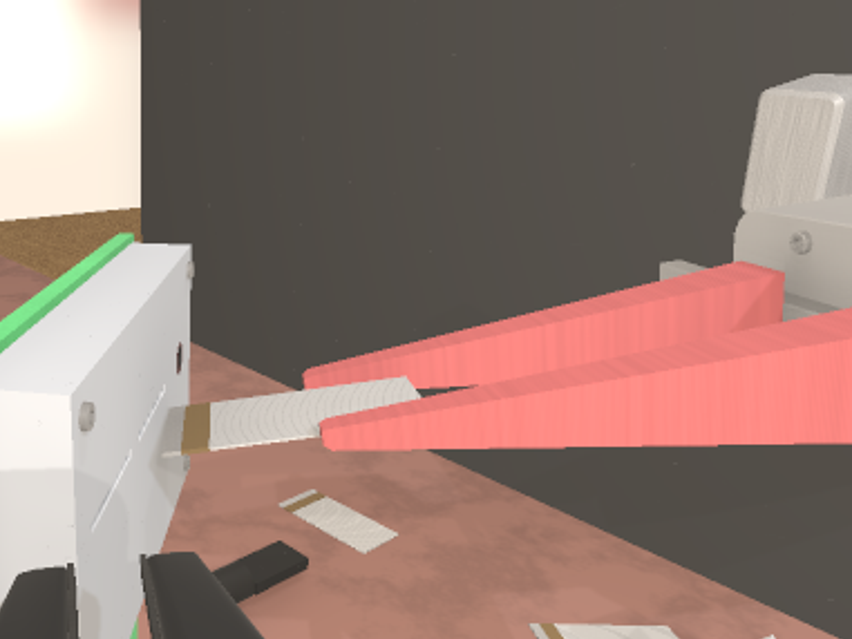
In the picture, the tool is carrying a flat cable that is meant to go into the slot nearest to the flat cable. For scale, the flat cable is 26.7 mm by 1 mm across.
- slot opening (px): (152, 410)
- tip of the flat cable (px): (166, 430)
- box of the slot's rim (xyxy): [138, 384, 164, 440]
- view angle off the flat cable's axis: 83°
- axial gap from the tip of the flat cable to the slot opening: 1.9 mm
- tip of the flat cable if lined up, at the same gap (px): (161, 411)
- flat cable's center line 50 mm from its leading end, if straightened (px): (397, 451)
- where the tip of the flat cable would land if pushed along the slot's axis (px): (157, 430)
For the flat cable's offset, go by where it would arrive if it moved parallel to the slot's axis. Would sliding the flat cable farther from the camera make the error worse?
Yes
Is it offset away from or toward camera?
Away
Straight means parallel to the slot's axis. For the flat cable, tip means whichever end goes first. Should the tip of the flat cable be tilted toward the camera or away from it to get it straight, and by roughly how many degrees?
Away from the camera, 3°
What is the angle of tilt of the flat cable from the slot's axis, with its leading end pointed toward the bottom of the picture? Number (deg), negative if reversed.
12
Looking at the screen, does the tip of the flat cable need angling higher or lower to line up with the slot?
Higher
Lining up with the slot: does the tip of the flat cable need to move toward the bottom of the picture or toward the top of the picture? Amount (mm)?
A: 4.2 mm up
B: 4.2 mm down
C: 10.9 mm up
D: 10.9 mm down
A
